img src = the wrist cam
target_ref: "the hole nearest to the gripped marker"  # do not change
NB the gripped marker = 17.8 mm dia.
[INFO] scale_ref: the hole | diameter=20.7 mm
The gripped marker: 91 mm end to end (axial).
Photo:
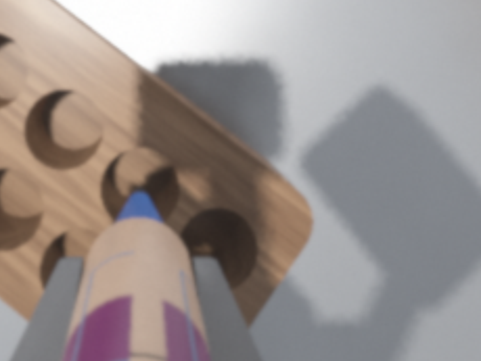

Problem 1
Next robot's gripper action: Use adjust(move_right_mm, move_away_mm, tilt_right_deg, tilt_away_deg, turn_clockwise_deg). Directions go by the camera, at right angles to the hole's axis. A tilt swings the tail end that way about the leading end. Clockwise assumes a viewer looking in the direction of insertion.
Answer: adjust(0.1, -0.1, 0, 0, 0)
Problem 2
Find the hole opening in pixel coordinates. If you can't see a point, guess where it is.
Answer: (140, 188)
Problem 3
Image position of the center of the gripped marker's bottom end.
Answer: (139, 189)
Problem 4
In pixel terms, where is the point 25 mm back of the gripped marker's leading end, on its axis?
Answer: (138, 229)
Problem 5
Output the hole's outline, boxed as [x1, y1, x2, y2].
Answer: [100, 147, 179, 230]
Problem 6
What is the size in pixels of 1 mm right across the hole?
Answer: 3.9
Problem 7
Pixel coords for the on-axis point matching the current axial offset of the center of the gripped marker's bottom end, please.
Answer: (140, 189)
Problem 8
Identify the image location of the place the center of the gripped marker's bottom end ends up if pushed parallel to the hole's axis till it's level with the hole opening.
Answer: (139, 189)
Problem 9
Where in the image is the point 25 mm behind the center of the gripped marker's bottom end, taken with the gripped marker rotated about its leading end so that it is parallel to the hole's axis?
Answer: (139, 230)
